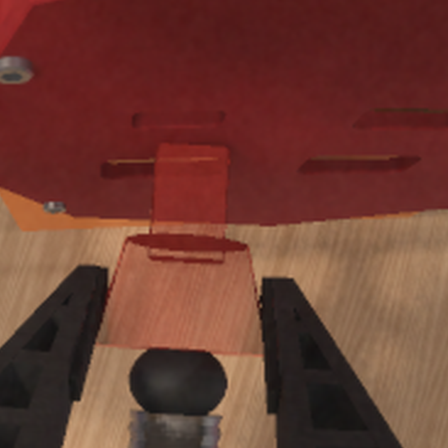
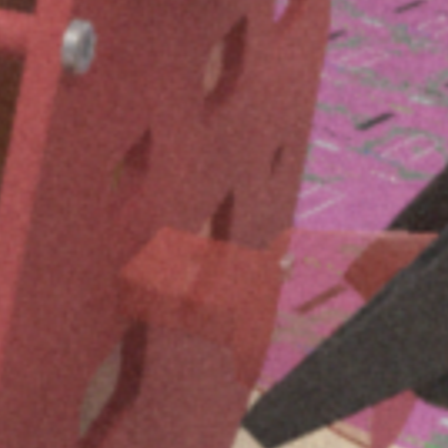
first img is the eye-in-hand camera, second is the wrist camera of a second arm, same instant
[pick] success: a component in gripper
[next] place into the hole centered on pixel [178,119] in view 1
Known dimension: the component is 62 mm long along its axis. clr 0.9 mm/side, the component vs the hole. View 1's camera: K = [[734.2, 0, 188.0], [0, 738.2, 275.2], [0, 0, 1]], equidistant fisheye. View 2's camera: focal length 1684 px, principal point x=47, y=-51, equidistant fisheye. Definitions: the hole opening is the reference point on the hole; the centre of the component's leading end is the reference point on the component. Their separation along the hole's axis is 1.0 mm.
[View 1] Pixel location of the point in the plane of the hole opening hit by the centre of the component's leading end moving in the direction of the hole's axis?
x=193, y=145
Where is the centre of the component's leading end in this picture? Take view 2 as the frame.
x=141, y=269
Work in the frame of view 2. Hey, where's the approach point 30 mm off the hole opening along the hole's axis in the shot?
x=373, y=223
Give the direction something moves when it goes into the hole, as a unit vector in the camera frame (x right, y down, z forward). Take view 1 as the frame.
[-0.06, -0.99, 0.12]
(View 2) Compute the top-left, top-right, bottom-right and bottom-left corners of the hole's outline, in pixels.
x=153, y=122, x=148, y=185, x=107, y=233, x=112, y=167
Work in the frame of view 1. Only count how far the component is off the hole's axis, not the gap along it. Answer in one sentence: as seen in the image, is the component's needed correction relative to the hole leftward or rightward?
Its needed correction is leftward.
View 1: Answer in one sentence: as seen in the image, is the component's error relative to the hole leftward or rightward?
Its error is rightward.
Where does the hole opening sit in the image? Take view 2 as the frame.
x=131, y=176
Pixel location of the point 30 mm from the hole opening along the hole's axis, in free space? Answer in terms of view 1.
x=188, y=302
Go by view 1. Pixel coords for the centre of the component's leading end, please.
x=193, y=150
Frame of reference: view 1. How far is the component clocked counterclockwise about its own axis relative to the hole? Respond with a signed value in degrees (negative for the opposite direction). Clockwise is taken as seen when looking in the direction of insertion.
7
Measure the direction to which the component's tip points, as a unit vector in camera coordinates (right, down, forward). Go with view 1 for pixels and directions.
[0.07, -0.99, 0.13]
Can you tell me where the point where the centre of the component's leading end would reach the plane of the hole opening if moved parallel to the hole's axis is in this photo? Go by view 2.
x=134, y=268
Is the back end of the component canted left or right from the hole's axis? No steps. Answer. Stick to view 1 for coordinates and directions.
Left
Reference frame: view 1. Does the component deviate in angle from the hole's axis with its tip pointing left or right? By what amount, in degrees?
7 degrees right
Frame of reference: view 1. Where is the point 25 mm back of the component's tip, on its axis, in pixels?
x=184, y=285
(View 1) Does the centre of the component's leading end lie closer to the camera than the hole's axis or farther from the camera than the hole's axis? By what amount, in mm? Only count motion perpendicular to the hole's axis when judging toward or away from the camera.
15 mm farther
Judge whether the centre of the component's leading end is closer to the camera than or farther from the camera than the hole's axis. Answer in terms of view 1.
Farther
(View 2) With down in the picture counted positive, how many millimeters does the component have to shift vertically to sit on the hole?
-11 mm
